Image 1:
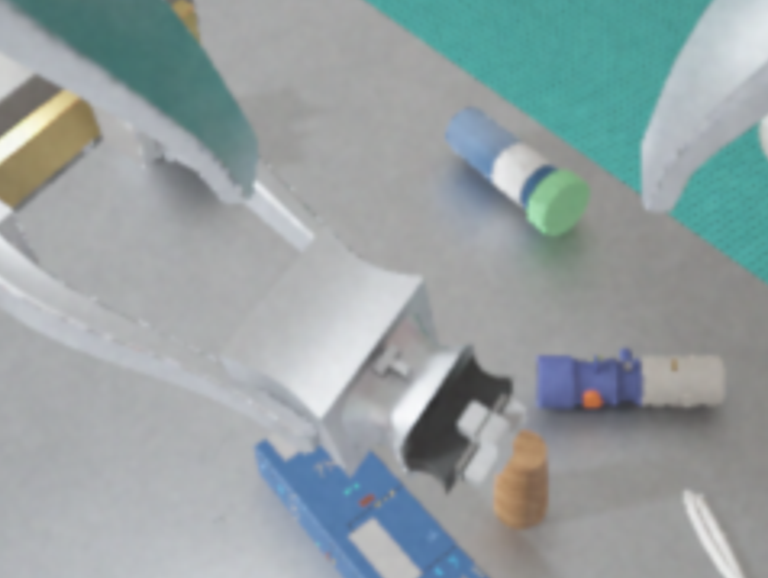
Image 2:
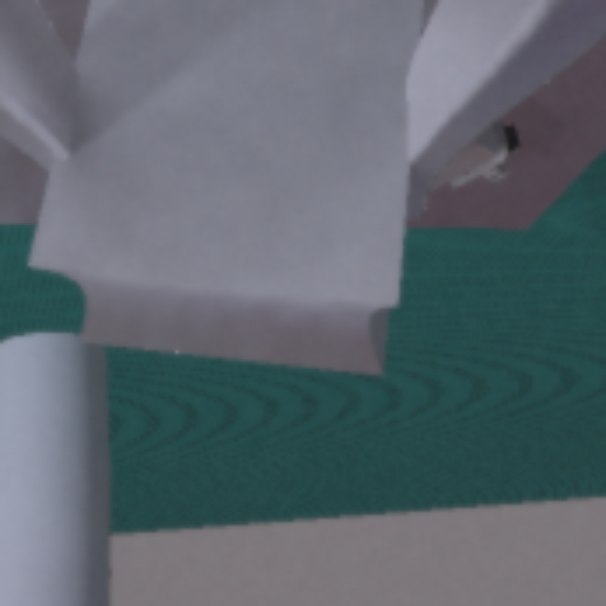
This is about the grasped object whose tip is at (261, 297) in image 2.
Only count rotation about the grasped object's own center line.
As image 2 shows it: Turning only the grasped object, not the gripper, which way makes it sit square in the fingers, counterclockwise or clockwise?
Counterclockwise
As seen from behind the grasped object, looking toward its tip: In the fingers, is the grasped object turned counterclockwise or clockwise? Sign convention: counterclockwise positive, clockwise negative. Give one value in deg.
-6
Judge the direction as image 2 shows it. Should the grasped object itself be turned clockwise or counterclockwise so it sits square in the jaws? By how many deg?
Counterclockwise, 6°
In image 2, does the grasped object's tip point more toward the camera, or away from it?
Away
